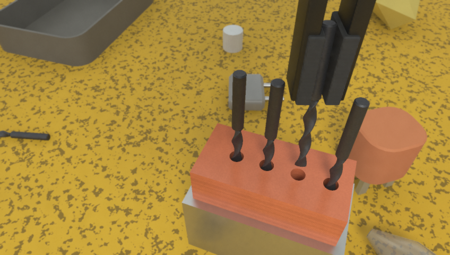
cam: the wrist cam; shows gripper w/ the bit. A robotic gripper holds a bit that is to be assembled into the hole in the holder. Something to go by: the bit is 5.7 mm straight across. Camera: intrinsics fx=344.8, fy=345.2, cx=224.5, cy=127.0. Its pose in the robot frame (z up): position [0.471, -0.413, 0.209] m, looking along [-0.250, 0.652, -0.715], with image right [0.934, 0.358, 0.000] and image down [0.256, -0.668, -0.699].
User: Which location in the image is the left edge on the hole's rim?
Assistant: (290, 172)

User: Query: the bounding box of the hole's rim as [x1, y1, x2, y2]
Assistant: [290, 168, 305, 180]

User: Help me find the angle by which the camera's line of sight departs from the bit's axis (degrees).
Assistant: 45

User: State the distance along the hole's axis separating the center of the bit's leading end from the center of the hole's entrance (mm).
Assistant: 7.6

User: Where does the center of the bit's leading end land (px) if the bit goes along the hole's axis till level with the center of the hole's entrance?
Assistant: (298, 174)

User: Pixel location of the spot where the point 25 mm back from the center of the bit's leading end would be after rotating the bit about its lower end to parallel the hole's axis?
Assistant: (309, 128)

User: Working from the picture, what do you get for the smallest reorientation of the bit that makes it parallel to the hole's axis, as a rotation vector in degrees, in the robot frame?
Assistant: [5, 2, 0]

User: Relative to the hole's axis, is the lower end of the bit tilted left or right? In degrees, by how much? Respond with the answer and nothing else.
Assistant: 2° right

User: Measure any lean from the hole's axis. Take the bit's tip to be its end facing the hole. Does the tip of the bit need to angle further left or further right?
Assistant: Further left

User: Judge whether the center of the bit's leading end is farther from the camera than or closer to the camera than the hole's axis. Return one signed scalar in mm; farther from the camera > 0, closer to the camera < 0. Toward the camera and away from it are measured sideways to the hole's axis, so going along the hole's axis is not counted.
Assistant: 0.0
